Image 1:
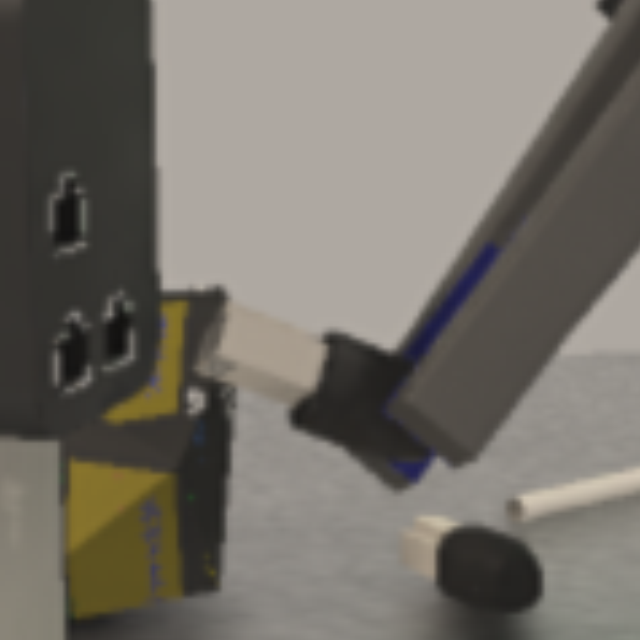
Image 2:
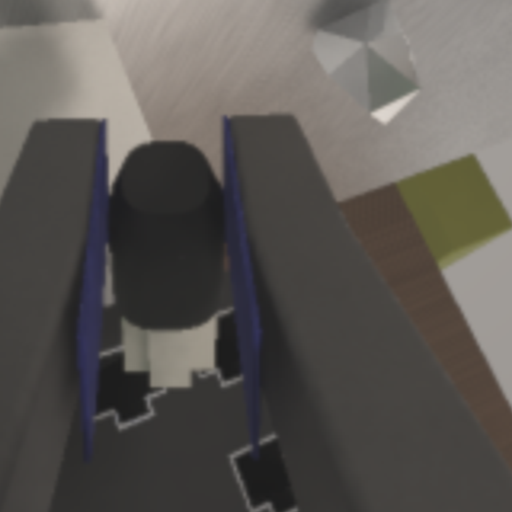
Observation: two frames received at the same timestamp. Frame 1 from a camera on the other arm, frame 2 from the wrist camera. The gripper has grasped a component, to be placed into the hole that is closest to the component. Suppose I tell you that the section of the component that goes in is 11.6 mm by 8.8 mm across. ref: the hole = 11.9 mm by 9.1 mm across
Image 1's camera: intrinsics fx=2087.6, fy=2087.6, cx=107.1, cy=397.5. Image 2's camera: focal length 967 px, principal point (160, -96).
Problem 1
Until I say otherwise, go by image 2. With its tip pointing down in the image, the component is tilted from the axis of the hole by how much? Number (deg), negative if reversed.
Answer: 27

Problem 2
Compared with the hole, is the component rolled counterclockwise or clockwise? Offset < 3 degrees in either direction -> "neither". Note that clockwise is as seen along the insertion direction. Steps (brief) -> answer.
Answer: Across its tip, its midline runs from (125, 348) to (212, 346)
Matched to the hole, that would run from (130, 368) to (206, 328)
So it's rolled about 28° clockwise
Final answer: Clockwise

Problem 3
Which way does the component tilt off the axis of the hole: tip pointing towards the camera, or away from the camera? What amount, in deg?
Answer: Away, 20 degrees
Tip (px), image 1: (211, 339)
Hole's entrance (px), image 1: (118, 337)
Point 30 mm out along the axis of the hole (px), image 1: (327, 342)
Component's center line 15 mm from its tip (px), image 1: (309, 377)
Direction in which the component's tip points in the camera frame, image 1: [-0.92, -0.35, -0.15]
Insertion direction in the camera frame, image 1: [-0.95, -0.03, 0.32]
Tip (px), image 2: (169, 347)
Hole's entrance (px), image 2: (121, 377)
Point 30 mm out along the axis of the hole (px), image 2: (237, 306)
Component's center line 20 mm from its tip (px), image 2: (167, 255)
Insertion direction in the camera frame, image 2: [-0.50, 0.60, 0.63]
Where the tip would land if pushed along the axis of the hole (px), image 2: (121, 377)
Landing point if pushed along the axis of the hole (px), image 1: (118, 337)

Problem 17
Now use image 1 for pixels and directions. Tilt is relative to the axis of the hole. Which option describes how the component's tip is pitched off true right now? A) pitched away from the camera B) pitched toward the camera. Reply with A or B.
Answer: B
